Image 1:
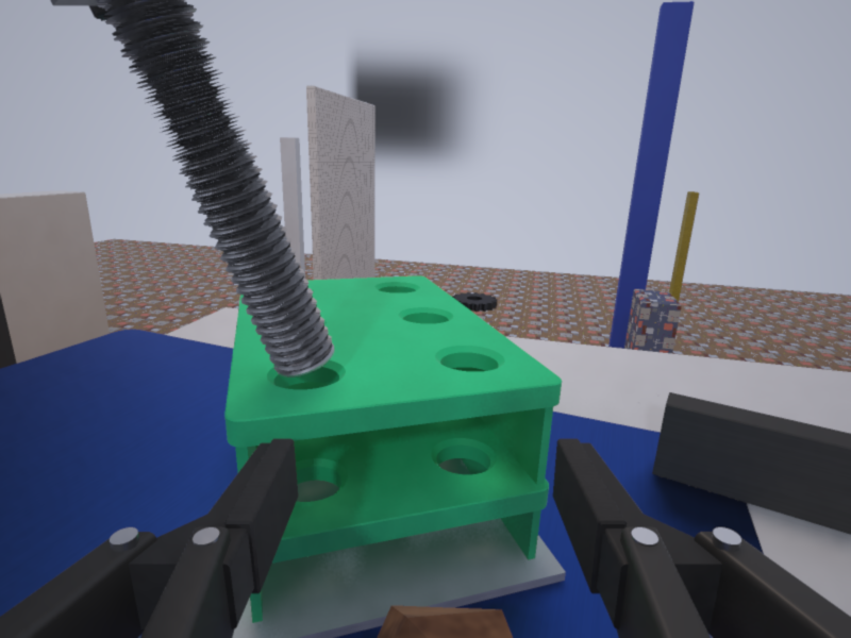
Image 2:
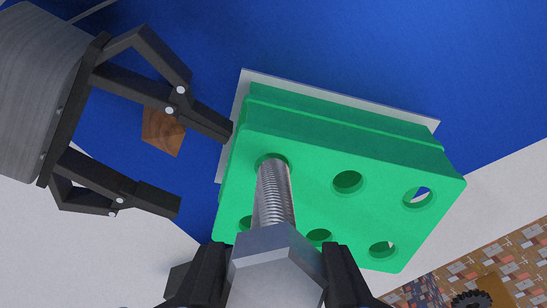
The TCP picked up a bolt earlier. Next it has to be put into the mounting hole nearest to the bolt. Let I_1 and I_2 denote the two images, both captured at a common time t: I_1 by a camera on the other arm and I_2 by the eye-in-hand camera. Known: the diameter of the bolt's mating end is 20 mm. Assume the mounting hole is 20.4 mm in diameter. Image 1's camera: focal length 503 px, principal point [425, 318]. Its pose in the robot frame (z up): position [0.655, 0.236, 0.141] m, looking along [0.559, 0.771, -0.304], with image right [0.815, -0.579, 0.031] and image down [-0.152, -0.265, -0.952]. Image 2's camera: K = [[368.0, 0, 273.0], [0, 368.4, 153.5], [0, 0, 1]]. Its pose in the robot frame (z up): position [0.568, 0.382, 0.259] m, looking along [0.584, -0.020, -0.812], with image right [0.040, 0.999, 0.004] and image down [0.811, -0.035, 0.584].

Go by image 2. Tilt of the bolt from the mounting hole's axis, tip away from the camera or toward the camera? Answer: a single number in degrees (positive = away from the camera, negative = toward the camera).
+20
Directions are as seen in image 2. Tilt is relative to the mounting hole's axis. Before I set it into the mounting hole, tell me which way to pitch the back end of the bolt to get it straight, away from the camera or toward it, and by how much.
Away from the camera by 20°
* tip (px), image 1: [306, 359]
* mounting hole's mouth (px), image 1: [306, 372]
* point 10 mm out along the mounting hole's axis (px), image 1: [305, 343]
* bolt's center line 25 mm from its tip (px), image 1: [275, 290]
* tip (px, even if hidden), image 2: [273, 172]
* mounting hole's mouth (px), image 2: [273, 167]
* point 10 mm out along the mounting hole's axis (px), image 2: [273, 178]
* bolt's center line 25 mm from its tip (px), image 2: [273, 186]
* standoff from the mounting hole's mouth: 4.5 mm
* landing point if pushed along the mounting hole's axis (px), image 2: [273, 167]
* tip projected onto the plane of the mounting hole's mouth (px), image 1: [306, 372]
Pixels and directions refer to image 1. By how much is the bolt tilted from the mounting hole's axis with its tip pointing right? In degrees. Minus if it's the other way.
+18
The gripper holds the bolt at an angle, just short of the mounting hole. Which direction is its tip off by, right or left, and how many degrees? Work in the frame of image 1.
Right, 18 degrees
